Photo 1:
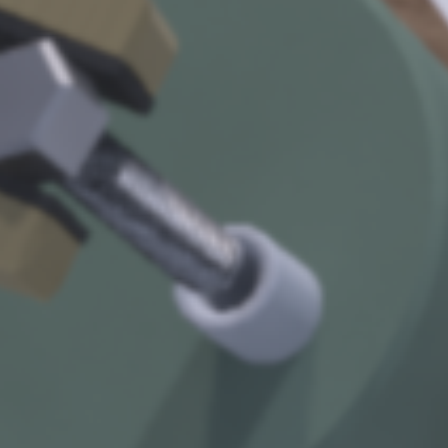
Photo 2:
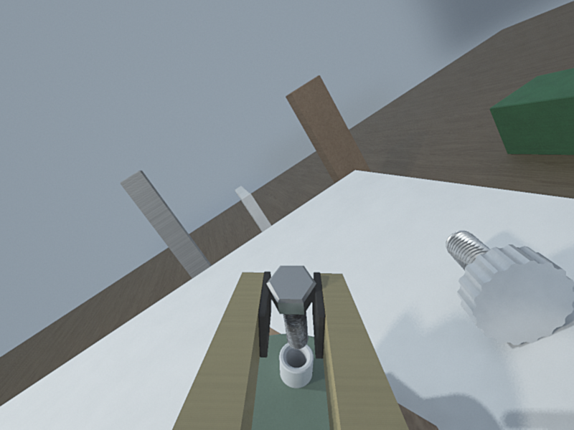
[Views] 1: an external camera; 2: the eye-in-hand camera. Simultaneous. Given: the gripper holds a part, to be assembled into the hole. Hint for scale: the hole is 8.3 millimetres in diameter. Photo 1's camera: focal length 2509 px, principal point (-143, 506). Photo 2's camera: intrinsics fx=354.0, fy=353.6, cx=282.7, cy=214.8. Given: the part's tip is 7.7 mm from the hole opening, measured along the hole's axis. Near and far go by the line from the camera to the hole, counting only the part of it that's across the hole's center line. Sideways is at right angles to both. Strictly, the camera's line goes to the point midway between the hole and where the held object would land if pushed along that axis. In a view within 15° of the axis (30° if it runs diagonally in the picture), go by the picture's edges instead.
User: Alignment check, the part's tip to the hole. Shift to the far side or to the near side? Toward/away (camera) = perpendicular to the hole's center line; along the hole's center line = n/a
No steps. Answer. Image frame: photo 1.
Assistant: far side

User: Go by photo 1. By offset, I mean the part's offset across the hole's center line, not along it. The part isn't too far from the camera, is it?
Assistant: No, it isn't.

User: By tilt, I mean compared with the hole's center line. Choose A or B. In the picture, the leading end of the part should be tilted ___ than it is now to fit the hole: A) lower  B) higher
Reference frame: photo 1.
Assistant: B

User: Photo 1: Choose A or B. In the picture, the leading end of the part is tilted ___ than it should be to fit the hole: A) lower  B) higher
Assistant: A

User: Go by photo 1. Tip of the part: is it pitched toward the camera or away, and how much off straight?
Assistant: Toward, 8°
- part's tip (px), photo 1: (211, 264)
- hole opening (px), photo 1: (224, 277)
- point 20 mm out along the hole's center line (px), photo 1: (143, 217)
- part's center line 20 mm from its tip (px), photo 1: (116, 186)
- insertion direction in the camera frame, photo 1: [0.55, 0.25, 0.79]
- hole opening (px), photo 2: (296, 356)
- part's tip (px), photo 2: (297, 339)
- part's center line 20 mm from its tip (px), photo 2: (294, 314)
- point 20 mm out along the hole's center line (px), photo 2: (297, 327)
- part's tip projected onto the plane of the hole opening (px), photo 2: (297, 349)
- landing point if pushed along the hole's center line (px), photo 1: (241, 286)

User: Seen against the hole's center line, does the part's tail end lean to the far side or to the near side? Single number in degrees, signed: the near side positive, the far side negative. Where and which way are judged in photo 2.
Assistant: 7

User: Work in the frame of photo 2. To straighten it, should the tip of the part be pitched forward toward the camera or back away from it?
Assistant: The tip should be pitched forward toward the camera.
